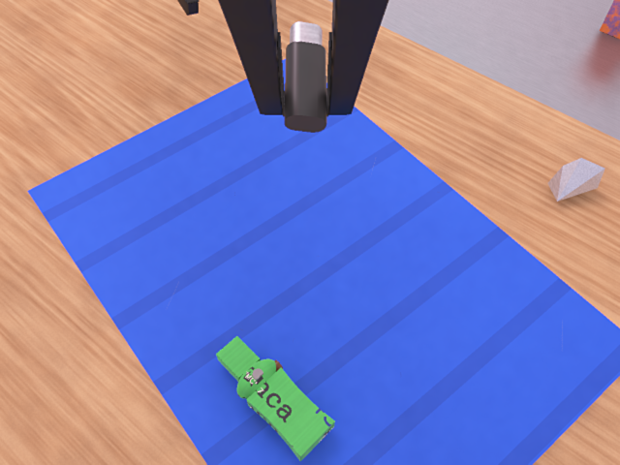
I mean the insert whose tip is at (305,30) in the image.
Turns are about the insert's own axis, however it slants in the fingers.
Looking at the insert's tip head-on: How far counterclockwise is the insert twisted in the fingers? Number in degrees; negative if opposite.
12
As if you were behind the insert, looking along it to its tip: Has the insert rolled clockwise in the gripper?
Yes
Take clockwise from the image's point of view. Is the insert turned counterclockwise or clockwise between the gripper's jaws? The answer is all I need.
Clockwise
